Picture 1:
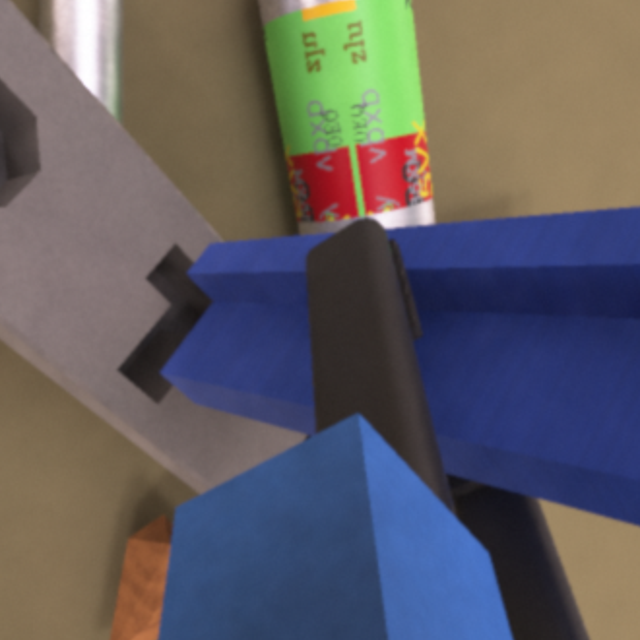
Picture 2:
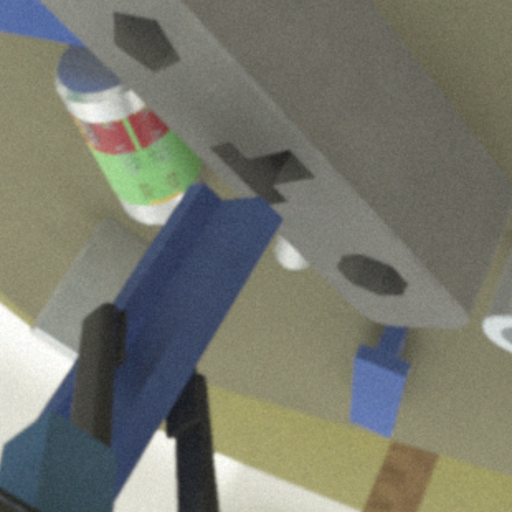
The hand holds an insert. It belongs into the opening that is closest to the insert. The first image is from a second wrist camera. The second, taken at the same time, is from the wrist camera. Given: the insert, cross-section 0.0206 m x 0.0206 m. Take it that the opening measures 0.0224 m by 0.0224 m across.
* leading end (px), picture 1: x=215, y=337
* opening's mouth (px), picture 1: x=179, y=337
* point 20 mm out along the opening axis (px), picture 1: x=237, y=353
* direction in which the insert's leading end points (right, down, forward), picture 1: [-0.63, -0.12, 0.77]
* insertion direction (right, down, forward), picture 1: [-0.59, -0.18, 0.79]
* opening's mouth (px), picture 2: x=269, y=170
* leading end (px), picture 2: x=243, y=209
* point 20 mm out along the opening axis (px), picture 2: x=230, y=238
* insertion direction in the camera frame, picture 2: [0.49, -0.80, 0.35]
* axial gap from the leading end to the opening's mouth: 11.3 mm
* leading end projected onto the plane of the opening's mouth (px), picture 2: x=265, y=172
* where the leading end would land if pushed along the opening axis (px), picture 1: x=184, y=329

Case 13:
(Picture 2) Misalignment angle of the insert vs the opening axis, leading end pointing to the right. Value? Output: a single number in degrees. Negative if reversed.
2

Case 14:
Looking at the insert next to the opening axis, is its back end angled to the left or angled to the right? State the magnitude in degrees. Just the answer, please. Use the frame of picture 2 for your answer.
left, 2°

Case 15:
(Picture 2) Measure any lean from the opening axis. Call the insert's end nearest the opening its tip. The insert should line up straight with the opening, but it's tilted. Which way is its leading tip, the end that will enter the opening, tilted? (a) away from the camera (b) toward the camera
b

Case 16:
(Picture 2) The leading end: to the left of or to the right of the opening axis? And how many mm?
left, 0.6 mm

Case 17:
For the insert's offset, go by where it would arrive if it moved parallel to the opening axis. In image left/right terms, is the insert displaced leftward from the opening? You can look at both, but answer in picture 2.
Yes

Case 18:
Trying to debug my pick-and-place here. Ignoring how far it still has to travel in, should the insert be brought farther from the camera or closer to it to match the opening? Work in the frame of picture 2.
Closer
